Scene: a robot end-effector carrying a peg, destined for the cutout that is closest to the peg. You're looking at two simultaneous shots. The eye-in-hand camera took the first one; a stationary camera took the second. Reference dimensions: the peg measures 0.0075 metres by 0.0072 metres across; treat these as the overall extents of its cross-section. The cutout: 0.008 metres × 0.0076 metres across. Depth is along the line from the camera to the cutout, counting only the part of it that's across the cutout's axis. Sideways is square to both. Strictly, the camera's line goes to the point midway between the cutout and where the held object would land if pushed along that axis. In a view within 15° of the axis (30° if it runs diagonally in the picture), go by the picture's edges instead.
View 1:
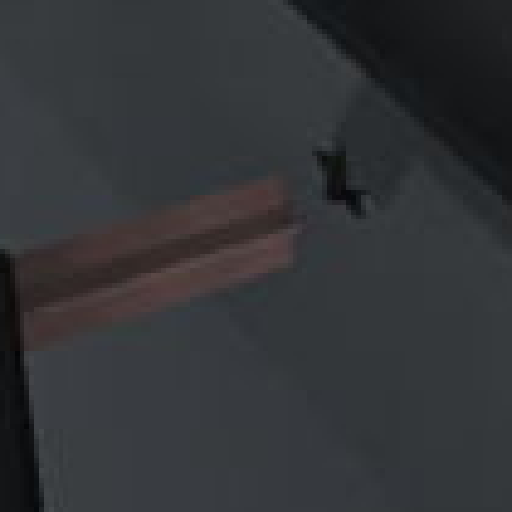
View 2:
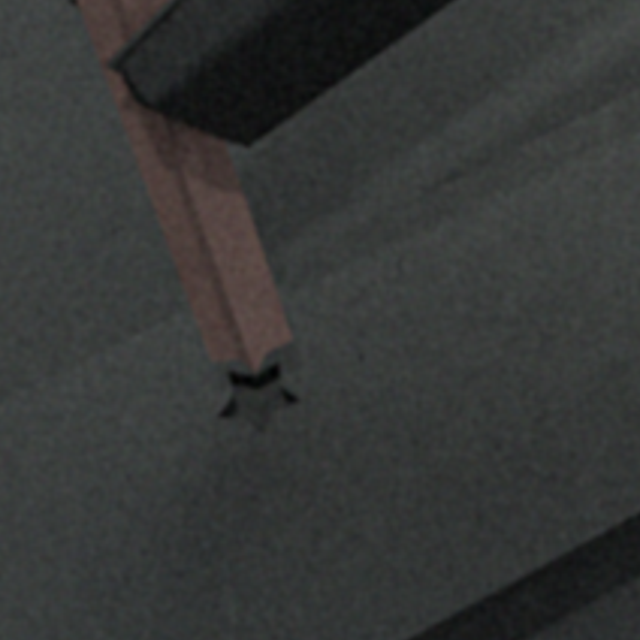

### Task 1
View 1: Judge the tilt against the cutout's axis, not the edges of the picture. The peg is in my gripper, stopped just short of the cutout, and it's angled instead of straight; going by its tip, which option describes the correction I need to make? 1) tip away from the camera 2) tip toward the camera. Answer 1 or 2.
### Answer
2
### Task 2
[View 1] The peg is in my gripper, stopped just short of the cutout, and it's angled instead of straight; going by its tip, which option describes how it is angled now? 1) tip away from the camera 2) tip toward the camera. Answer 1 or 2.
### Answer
1
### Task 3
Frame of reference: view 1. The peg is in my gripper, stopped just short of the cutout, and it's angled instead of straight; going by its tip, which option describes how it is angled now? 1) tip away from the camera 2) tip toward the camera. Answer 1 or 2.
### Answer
1
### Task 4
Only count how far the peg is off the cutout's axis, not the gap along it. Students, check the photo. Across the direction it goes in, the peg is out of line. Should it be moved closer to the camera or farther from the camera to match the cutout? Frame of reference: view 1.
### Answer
Farther
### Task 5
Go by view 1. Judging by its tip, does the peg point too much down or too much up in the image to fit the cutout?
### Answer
down
